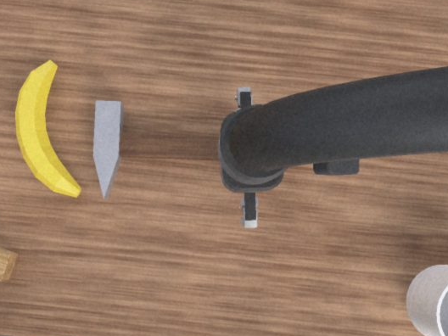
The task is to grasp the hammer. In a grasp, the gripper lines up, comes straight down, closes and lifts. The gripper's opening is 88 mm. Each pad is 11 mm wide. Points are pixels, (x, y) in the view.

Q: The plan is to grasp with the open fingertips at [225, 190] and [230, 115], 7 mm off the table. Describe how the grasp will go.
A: It swings in the fingers, since they grip too far from its center of mass.
